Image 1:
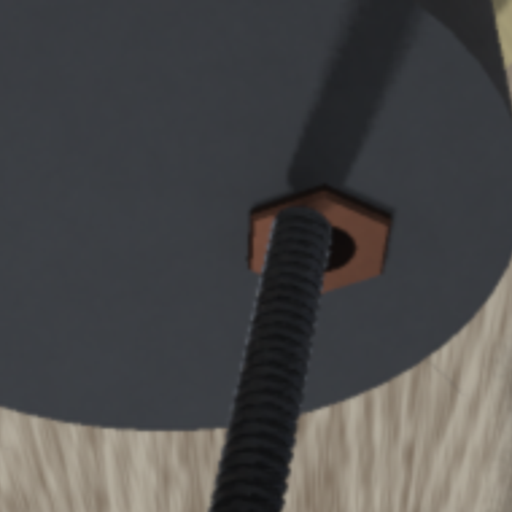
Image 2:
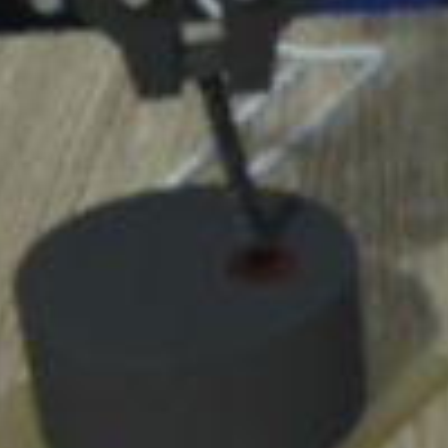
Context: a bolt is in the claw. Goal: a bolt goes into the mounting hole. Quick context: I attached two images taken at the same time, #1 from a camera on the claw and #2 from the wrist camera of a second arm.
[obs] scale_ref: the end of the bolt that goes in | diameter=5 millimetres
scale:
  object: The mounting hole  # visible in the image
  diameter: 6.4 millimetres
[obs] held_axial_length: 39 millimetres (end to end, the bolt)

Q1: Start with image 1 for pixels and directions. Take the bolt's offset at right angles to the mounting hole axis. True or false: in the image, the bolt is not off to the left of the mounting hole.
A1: False
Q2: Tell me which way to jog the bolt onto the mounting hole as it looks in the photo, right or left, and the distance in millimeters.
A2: Right, 1.3 millimeters
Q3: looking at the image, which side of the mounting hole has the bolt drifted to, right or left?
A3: left
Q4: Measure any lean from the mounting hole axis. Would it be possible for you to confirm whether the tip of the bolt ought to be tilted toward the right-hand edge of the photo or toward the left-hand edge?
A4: It ought to be tilted toward the left-hand edge.
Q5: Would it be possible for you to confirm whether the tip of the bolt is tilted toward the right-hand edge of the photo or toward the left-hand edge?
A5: It is tilted toward the right-hand edge.
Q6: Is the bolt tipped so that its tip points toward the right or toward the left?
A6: Its tip points toward the right.
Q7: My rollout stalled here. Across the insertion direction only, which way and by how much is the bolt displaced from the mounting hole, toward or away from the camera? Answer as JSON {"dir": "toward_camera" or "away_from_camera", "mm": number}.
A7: {"dir": "toward_camera", "mm": 5.1}
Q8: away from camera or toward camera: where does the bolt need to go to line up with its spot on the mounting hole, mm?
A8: away from camera, 5.1 mm
